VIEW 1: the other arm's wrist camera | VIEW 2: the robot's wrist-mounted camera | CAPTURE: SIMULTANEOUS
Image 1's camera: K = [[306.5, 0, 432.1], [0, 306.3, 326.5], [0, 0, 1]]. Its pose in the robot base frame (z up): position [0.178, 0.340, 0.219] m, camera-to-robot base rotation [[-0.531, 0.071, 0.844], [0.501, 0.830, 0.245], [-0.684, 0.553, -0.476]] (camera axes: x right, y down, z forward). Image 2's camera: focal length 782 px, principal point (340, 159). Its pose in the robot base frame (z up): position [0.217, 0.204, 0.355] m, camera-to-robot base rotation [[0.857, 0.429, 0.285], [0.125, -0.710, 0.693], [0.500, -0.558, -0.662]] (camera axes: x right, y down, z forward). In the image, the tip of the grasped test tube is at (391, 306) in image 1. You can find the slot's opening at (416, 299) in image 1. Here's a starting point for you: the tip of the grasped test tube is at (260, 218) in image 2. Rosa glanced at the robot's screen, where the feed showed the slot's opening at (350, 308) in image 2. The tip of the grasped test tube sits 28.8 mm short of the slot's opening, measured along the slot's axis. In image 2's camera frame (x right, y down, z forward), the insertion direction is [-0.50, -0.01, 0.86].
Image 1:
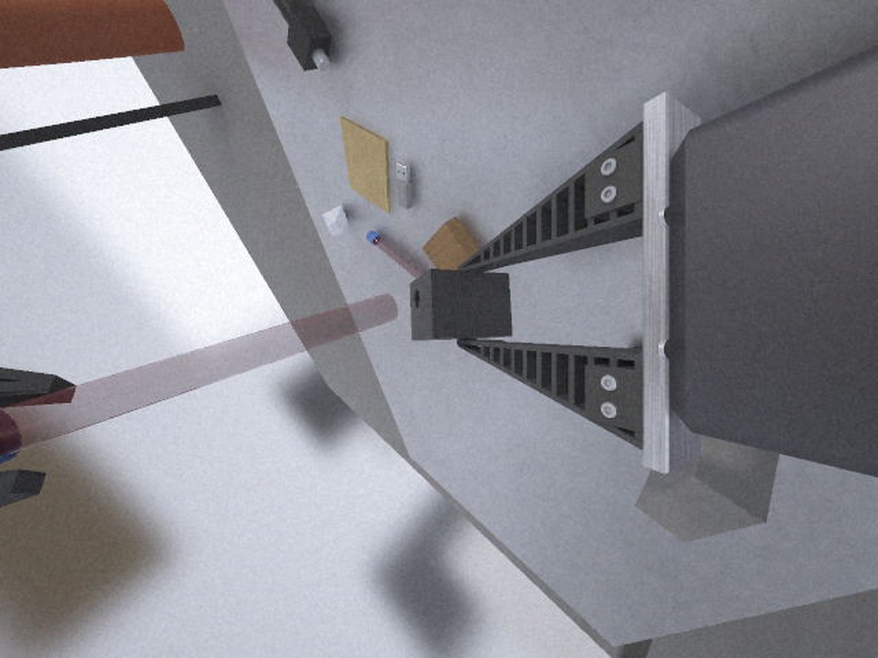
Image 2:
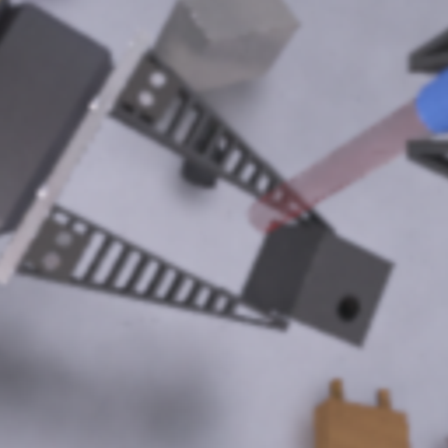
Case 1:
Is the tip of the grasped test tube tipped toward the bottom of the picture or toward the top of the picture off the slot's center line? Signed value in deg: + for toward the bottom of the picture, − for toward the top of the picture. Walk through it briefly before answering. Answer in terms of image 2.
Tip at (260, 218)
50 mm back along its center line: (344, 166)
If it were straight, that would be at (343, 233)
The difference has a component of 65.4 px toward the top of the picture
At about 3.99 px/mm, that's 65.4 / 3.99 = 16.4 mm
Its tail end leans asin(16.4 / 50) = 19° that way, so its tip points toward the bottom of the picture
So: +19
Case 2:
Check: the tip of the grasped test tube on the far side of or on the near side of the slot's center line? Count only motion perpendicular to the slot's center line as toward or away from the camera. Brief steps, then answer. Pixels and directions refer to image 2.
Image 2: tip at (260, 218), slot at (350, 308)
Image 1: tip at (391, 306), slot at (416, 299)
Let g be the gap along the axis, d the offset away from image 2's camera, and s the offset downward in image 2
s ≈ -20.6 mm
In image 2 it looks -34.5 mm out along the axis: 0.54 g + 0.84 d + 0.05 s = -34.5
In image 1 it looks 8.1 mm out along the axis: 0.95 g + 0.3 d + 0.09 s = 8.1
Solving: g = 28.9 mm, d = -58.4 mm
So: near side
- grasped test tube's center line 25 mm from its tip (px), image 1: (316, 330)
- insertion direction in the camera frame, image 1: [0.93, -0.01, 0.36]
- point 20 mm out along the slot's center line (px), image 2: (379, 318)
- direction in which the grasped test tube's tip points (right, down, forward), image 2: [-0.51, 0.32, 0.80]
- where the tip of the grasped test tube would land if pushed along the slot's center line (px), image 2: (224, 211)
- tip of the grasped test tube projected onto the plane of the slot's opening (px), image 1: (468, 307)
